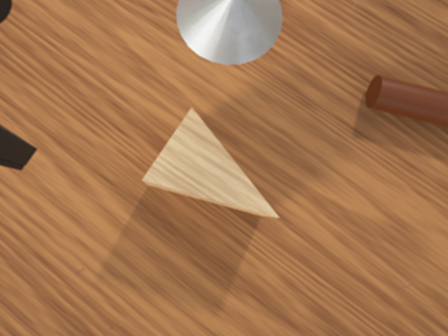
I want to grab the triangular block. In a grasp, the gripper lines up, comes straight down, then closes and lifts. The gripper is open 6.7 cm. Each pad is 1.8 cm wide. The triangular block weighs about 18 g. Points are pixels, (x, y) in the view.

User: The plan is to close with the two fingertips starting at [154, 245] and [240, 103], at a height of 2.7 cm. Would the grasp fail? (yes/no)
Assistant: no
